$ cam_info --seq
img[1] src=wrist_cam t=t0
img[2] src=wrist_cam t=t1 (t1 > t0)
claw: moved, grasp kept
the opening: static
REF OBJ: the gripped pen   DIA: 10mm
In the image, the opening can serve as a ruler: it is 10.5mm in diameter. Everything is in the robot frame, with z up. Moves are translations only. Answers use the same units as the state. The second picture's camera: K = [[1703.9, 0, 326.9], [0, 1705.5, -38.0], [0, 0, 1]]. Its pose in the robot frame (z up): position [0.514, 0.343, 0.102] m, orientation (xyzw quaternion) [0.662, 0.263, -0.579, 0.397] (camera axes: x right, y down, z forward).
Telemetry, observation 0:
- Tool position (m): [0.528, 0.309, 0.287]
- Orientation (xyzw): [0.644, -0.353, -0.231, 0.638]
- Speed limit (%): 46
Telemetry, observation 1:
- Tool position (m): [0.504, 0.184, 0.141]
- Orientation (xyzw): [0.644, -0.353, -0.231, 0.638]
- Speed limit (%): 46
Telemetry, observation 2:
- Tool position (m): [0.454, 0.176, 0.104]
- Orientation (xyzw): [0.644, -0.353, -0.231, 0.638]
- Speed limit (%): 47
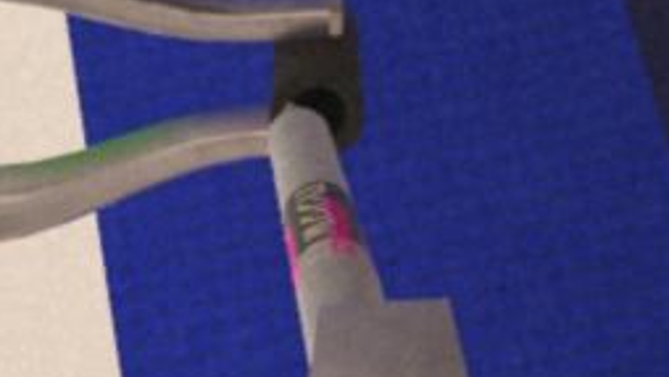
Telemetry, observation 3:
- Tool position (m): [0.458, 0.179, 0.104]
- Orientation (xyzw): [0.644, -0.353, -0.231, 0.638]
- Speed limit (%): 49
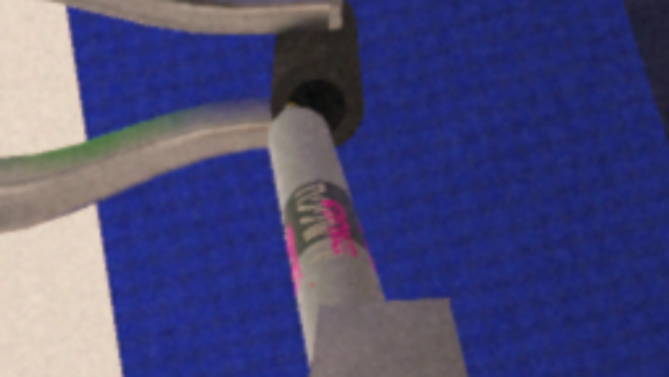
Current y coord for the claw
0.179 m

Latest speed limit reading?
49%

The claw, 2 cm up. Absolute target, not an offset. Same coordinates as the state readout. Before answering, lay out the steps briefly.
Now at [0.458, 0.179, 0.104]
Move by [0.000, 0.000, 0.020]
x: 0.458 + 0.000 = 0.458
y: 0.179 + 0.000 = 0.179
z: 0.104 + 0.020 = 0.124
Answer: [0.458, 0.179, 0.124]

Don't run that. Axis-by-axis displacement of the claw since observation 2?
[0.004, 0.003, 0.000]
